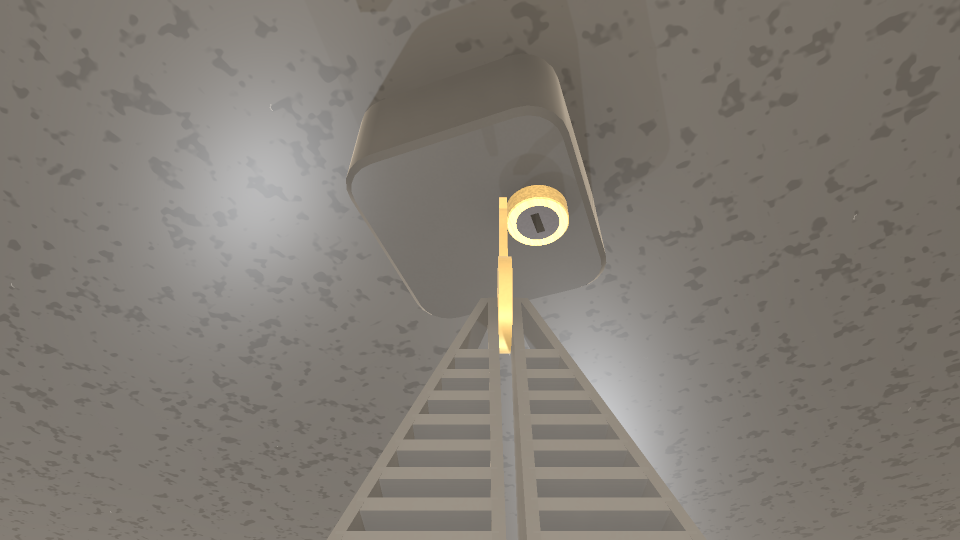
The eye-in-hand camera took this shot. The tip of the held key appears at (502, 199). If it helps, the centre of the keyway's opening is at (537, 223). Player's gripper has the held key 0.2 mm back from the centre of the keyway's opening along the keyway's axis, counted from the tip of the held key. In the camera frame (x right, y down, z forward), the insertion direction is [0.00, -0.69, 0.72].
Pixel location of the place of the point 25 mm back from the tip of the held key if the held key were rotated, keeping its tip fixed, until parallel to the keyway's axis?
(505, 257)

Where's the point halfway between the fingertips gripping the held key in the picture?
(503, 310)

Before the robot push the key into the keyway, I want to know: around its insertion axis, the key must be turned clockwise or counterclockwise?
Counterclockwise

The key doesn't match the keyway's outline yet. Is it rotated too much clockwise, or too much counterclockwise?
It's rotated too much clockwise.

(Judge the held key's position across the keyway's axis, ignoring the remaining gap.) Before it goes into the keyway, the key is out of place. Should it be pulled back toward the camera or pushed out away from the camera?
Pushed out

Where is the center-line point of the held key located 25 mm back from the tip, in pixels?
(503, 258)

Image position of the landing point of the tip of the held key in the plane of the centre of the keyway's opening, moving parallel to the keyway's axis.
(502, 199)
